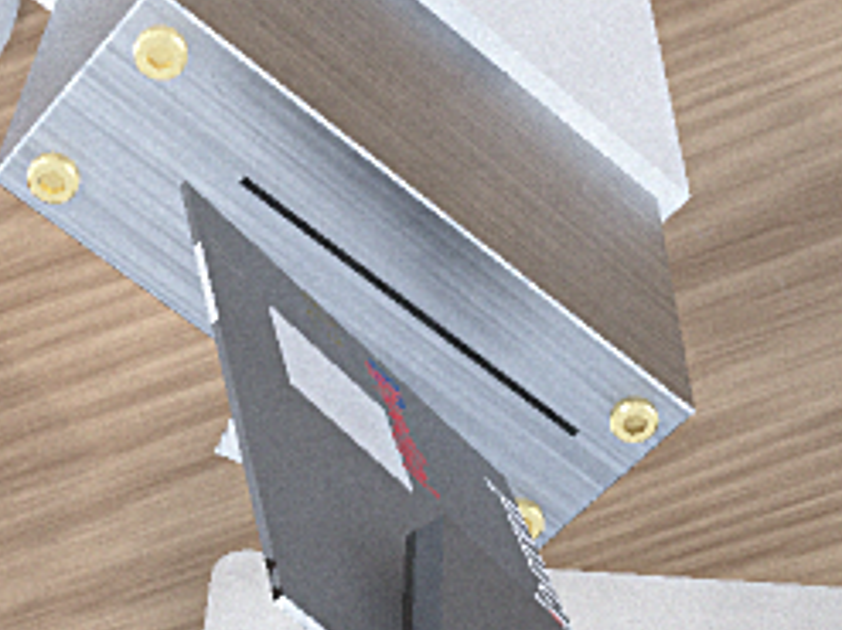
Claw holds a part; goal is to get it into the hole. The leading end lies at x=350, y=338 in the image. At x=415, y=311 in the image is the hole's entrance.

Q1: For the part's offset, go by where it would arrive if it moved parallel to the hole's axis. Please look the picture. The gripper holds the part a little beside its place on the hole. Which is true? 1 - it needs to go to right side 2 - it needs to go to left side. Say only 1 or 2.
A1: 1
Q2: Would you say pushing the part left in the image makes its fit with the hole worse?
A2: Yes
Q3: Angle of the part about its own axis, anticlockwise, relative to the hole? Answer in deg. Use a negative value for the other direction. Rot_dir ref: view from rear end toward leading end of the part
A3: -7
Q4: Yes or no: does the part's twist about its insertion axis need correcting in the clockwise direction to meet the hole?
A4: No
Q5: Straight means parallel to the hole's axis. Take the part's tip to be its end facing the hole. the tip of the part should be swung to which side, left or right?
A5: right
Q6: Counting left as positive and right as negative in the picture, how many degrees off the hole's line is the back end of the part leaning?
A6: -10°
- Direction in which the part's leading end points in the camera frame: [-0.16, -0.49, 0.86]
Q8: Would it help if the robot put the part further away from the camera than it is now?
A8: Yes
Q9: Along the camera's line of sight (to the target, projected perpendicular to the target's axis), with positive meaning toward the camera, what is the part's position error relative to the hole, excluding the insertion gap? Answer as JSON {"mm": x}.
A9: {"mm": 6.6}
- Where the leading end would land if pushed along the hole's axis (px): x=355, y=261
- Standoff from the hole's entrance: 17.9 mm
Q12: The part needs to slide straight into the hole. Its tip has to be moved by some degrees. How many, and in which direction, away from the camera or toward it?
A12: 6 degrees, toward the camera.
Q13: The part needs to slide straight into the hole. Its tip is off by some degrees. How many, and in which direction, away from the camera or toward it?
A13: 6 degrees, away from the camera.
